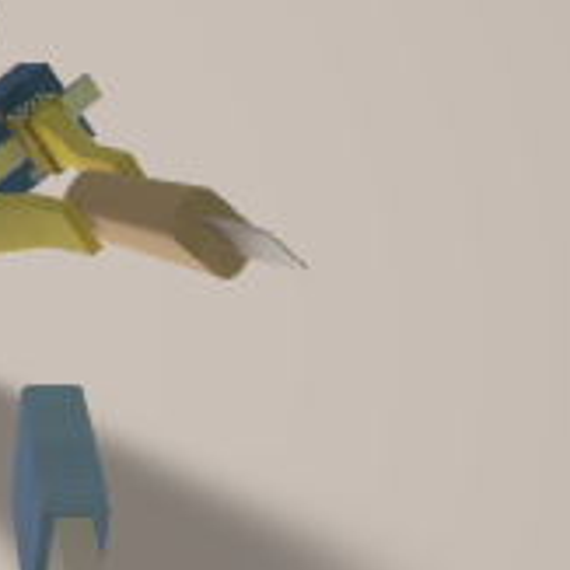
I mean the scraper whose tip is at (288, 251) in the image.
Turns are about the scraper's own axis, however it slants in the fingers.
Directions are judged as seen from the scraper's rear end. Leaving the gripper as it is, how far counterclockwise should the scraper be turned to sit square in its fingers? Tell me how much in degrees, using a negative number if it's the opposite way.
15
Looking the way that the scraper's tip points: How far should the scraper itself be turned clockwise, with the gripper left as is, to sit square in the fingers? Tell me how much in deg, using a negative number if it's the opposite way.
-15
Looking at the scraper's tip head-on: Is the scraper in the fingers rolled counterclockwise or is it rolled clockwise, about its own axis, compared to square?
Counterclockwise
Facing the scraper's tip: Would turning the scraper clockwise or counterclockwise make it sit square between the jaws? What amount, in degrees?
Clockwise, 15°
